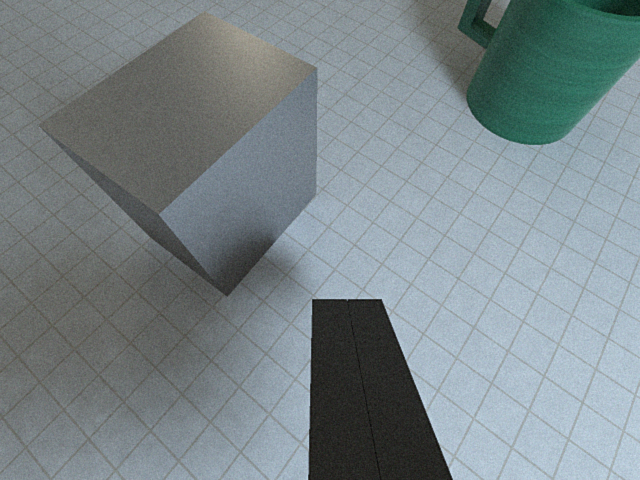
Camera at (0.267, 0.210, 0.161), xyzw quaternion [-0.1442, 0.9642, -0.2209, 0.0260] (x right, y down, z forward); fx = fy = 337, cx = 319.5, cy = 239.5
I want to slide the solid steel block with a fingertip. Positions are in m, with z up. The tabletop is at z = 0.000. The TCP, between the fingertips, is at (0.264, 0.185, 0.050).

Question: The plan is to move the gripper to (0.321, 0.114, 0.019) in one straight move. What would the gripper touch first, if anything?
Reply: The solid steel block
